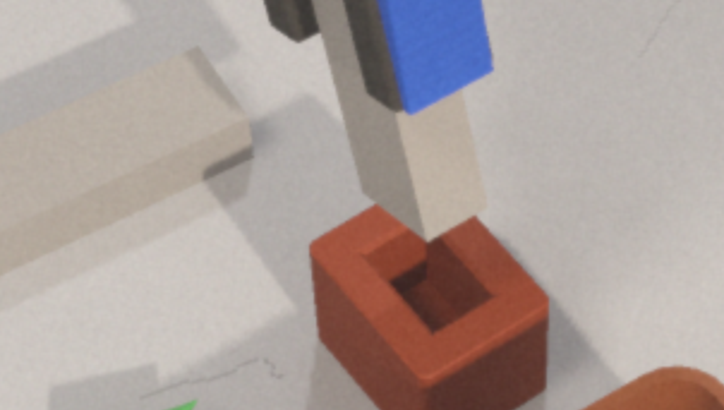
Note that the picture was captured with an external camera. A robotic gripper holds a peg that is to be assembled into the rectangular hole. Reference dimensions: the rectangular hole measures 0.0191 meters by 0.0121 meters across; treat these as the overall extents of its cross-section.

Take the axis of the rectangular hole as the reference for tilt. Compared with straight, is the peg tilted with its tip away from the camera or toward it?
It's tilted with its tip toward the camera.
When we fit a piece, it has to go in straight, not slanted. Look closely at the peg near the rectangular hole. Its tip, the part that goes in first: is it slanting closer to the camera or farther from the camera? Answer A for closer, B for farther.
A
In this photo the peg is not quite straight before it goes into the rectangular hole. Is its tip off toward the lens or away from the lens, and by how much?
Toward the lens, 18°
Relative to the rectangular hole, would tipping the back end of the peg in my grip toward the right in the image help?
Yes
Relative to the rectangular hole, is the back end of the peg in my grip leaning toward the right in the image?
No
